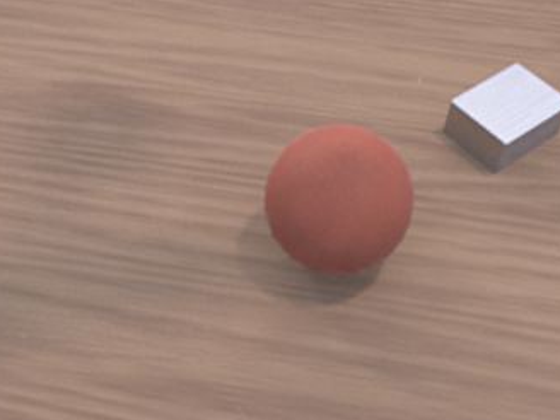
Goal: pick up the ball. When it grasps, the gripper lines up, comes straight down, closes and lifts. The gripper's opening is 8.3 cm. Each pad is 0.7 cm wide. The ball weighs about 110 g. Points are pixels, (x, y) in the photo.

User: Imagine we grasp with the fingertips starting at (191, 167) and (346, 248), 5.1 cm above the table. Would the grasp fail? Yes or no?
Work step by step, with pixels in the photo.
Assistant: Way in: clear.
The fingers overlap it by 0.4 cm from their tips.
They only catch its edge, so the first finger pushes it aside.
Answer: Yes
